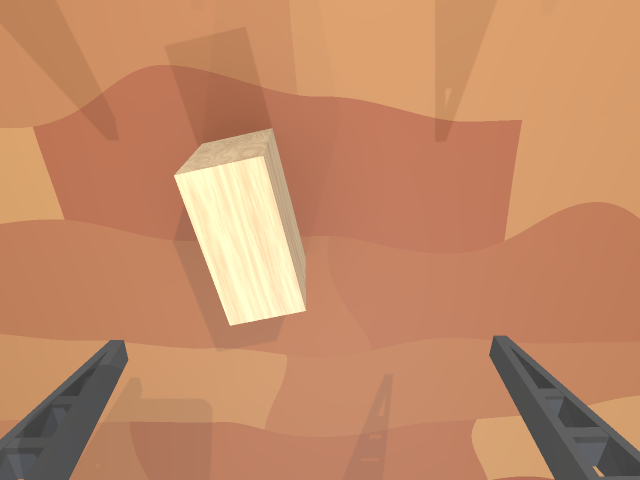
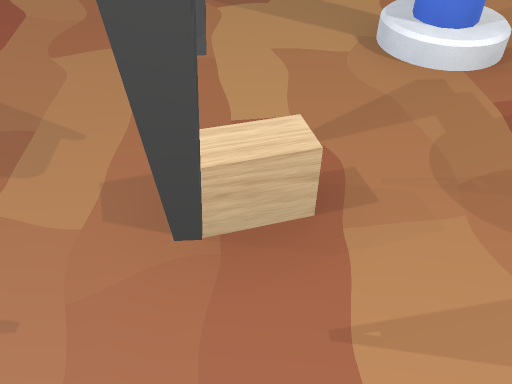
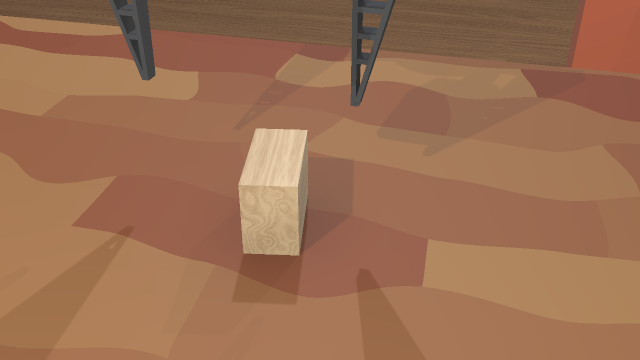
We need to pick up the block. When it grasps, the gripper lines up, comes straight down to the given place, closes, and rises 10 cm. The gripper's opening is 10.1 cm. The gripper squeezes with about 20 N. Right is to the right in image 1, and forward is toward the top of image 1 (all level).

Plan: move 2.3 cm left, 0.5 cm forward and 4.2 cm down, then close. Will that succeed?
Yes.

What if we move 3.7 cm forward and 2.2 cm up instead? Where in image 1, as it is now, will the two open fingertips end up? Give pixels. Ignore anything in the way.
[46, 271] and [565, 268]

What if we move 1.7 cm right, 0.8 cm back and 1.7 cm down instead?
[205, 333] and [520, 330]
